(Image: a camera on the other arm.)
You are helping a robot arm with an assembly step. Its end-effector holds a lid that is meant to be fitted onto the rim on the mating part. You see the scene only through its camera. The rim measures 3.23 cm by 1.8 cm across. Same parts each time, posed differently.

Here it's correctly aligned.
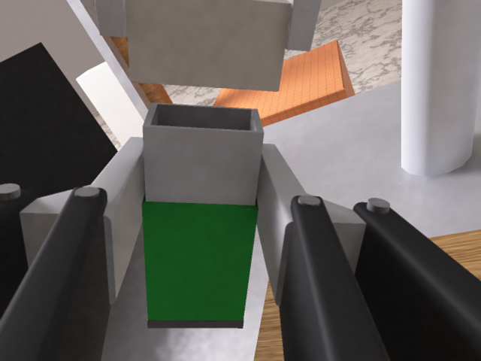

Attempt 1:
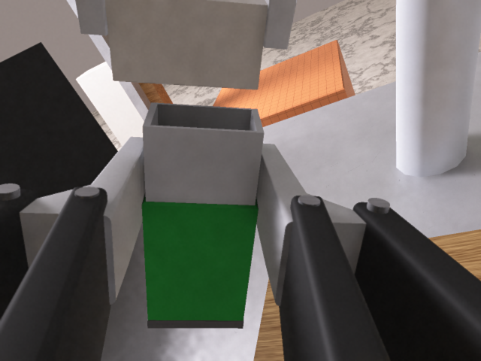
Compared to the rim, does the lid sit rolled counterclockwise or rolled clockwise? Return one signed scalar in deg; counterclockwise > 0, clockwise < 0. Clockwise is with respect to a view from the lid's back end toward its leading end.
0
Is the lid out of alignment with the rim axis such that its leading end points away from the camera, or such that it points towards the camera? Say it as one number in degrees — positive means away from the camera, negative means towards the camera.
3
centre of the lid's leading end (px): (189, 71)
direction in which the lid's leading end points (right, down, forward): [-0.09, 0.82, 0.56]

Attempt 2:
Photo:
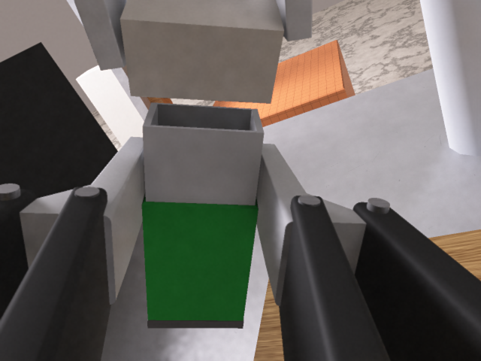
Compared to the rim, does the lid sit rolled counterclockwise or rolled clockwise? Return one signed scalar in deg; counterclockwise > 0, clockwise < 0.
0
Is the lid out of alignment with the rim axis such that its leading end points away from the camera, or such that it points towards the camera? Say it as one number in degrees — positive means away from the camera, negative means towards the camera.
16
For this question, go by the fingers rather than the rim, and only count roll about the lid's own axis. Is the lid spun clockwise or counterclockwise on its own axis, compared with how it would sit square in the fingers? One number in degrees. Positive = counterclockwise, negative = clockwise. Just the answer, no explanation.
-4
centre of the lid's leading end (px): (203, 77)
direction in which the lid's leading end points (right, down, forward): [-0.09, 0.67, 0.73]

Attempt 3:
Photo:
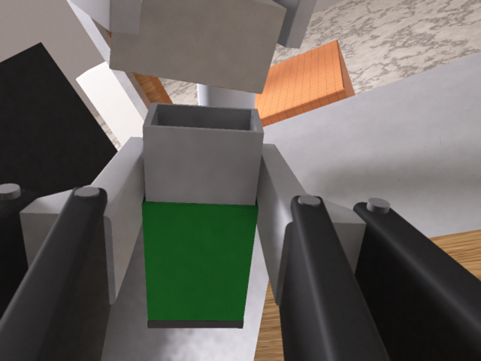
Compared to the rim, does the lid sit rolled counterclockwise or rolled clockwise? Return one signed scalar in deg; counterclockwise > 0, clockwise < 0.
10
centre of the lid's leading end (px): (185, 68)
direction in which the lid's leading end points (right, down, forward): [-0.24, 0.83, 0.50]

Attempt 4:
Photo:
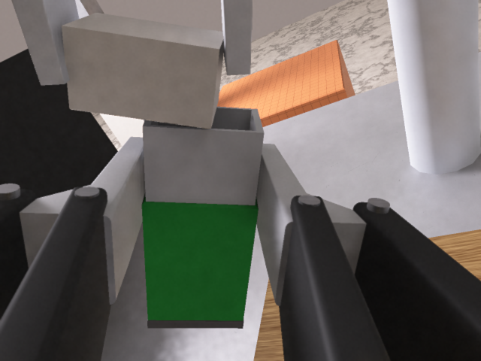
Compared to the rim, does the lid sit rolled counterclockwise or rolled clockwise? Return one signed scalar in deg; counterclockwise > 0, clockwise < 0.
-6
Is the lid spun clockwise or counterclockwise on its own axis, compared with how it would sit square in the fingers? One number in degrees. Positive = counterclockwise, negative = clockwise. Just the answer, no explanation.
-6
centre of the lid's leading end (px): (150, 105)
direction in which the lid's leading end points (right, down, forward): [-0.14, 0.85, 0.51]

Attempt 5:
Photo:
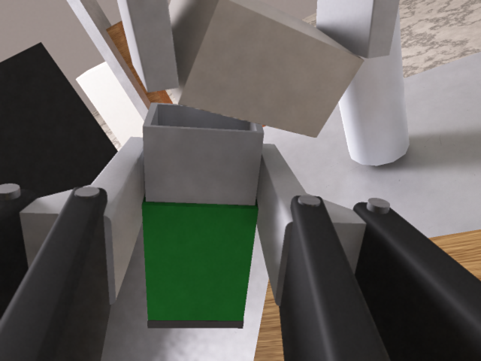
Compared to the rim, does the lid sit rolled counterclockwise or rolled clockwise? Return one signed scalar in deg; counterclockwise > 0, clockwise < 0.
21
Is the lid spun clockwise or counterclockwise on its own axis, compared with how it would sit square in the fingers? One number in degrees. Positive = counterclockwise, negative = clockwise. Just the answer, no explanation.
2
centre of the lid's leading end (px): (235, 99)
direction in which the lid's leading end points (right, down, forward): [-0.42, 0.78, 0.47]

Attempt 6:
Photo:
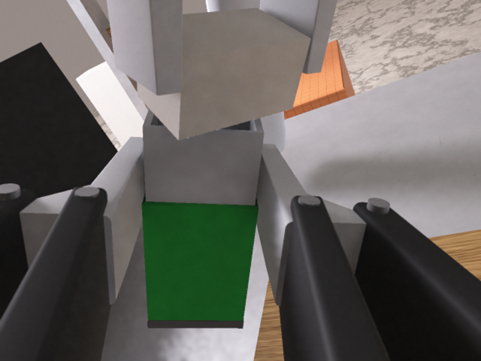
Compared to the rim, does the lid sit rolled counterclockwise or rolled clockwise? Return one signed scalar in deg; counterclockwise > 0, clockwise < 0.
34
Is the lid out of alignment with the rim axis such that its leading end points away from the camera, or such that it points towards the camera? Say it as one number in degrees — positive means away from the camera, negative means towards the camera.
10
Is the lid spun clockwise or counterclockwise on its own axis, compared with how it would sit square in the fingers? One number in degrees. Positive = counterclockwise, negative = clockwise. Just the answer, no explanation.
0
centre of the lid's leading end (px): (217, 103)
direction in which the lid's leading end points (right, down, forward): [-0.14, 0.75, 0.65]

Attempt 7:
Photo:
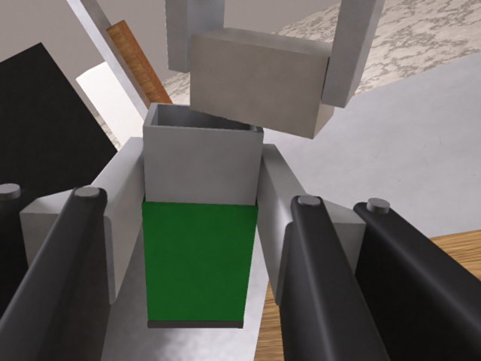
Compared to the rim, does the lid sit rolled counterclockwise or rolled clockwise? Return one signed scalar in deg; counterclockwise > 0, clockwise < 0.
-29
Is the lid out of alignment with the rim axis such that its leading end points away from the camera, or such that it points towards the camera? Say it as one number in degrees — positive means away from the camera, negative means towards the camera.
-2
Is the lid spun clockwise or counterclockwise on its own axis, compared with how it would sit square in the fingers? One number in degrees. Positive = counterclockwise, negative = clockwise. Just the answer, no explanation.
-1
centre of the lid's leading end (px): (263, 113)
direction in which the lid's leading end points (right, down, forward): [-0.08, 0.87, 0.48]
